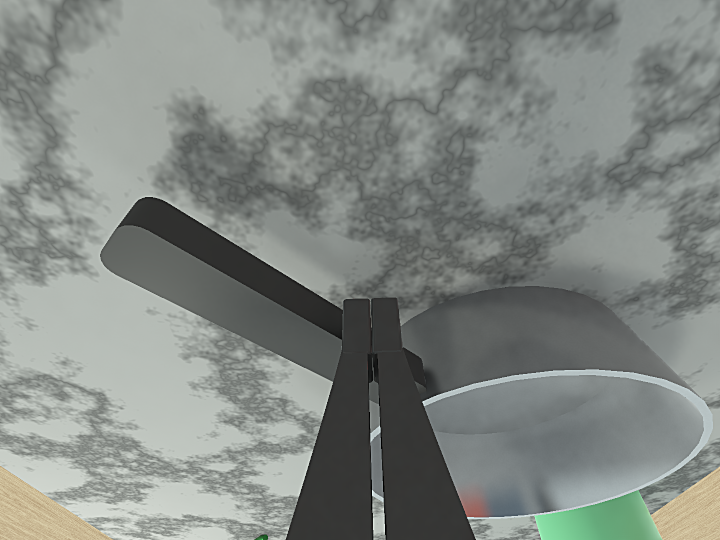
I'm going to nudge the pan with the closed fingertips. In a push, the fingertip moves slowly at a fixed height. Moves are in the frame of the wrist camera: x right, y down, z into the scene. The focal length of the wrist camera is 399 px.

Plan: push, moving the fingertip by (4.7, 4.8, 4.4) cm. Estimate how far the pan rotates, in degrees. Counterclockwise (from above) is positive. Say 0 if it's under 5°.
0

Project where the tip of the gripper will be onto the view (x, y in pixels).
(471, 409)

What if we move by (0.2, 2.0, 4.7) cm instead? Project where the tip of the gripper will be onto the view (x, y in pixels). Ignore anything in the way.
(372, 345)

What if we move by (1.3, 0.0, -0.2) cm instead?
(410, 314)

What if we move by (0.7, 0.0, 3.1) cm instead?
(384, 305)

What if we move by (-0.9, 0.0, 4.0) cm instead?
(349, 303)
